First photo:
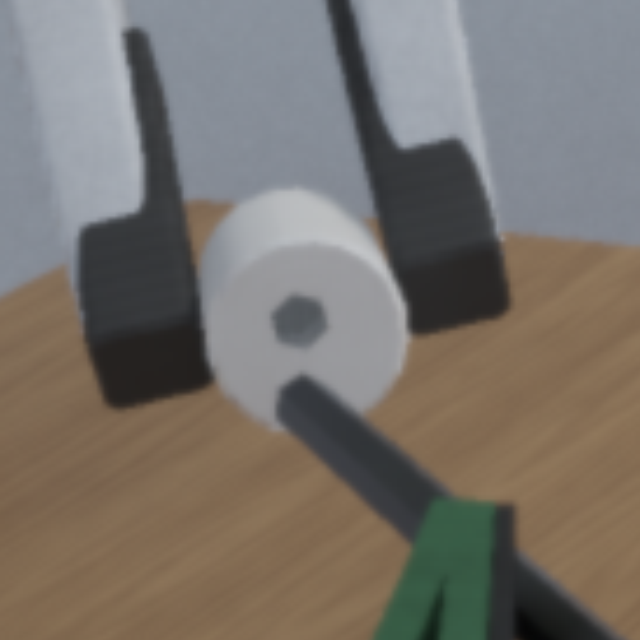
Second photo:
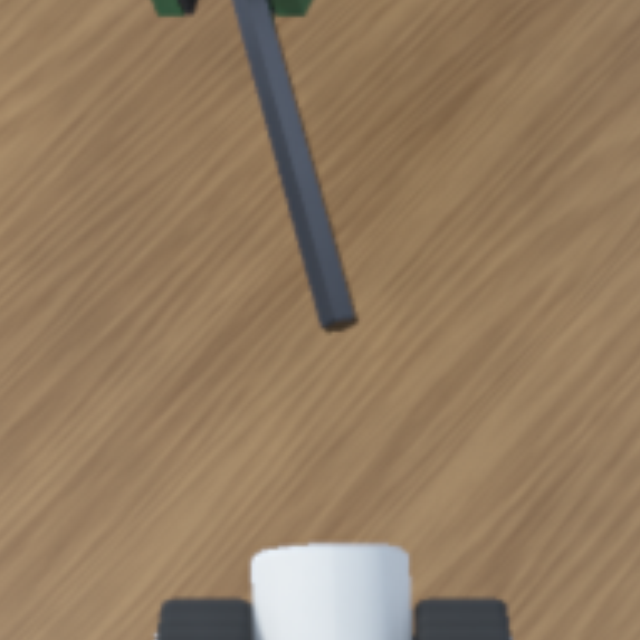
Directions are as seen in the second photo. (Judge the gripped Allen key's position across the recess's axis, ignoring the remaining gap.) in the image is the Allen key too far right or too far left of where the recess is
too far right
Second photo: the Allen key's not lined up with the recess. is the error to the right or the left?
to the right
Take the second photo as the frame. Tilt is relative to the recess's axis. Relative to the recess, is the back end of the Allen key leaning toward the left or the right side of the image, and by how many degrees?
Toward the left side, 12 degrees
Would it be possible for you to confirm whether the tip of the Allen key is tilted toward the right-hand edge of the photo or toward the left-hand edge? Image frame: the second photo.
It is tilted toward the right-hand edge.
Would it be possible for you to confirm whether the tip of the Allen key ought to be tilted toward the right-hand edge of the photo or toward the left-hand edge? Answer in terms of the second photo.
It ought to be tilted toward the left-hand edge.
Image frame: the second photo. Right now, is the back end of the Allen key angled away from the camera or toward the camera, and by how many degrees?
Away from the camera, 3 degrees
